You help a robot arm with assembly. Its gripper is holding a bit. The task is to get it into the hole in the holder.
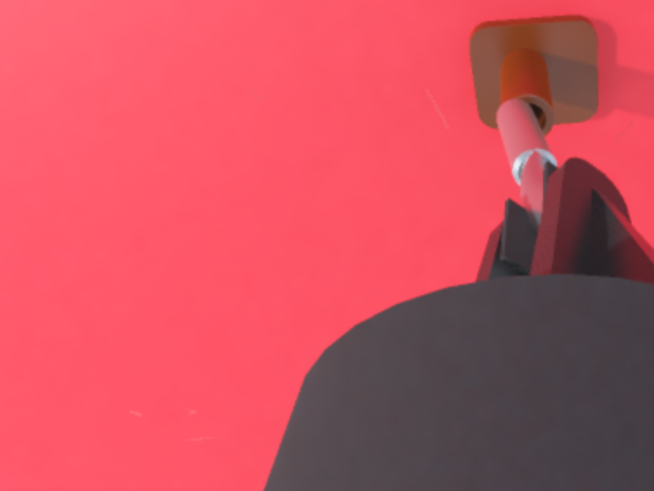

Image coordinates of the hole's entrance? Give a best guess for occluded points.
(527, 120)
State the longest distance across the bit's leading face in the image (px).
29 px
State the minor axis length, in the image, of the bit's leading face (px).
28 px
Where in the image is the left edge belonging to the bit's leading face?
(499, 117)
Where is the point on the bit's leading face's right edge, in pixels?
(529, 114)
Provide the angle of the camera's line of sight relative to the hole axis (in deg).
27 deg
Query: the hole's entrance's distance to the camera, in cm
17.5 cm
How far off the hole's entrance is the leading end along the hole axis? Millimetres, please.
3.1 mm
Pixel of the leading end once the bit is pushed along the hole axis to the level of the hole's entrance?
(514, 110)
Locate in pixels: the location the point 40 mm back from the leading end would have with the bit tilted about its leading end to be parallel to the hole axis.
(517, 201)
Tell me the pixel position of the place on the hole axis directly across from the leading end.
(528, 125)
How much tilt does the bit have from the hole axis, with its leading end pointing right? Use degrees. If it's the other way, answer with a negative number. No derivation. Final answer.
-7
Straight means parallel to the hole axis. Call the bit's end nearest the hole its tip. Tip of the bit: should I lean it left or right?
Right.
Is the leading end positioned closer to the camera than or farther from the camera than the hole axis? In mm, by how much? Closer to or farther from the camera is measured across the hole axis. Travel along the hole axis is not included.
Closer, 3.0 mm
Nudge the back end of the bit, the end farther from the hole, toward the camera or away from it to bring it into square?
Away from it
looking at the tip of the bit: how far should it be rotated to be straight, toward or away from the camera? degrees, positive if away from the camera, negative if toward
-7°
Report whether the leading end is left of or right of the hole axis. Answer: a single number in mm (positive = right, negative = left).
-3.4
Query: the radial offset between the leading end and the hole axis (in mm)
4.6 mm
